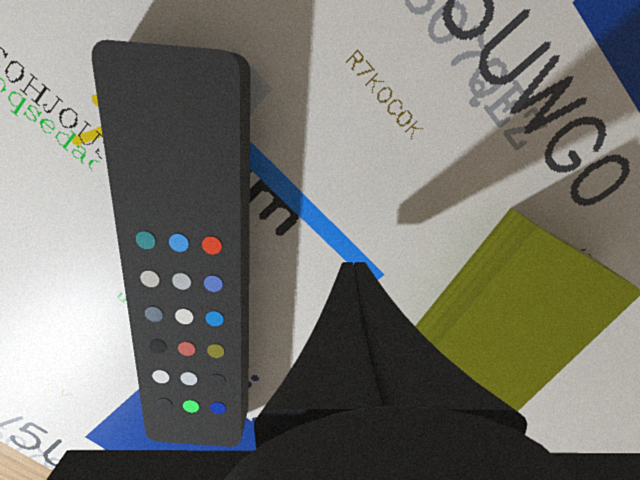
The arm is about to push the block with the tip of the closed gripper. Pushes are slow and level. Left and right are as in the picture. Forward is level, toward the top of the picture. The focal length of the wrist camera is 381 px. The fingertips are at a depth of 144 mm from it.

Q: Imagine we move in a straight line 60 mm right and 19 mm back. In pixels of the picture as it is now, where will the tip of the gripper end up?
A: (503, 313)

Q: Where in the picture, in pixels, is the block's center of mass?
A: (513, 313)

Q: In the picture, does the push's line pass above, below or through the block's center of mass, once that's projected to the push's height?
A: Through it

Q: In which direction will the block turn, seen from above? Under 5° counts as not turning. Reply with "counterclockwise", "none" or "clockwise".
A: none
